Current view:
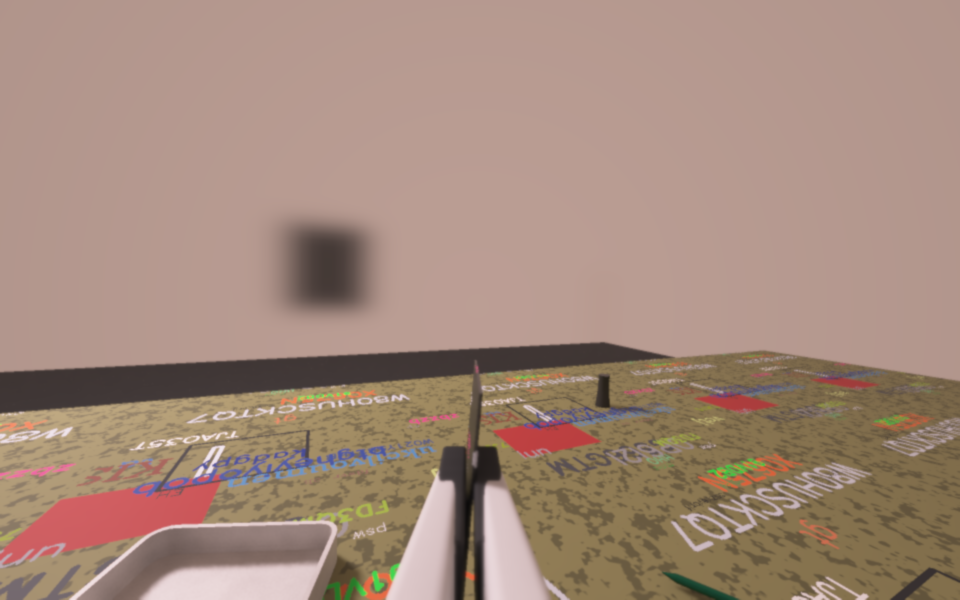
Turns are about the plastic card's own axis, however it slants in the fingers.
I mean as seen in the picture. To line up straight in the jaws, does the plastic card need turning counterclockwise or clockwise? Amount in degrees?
5° counterclockwise
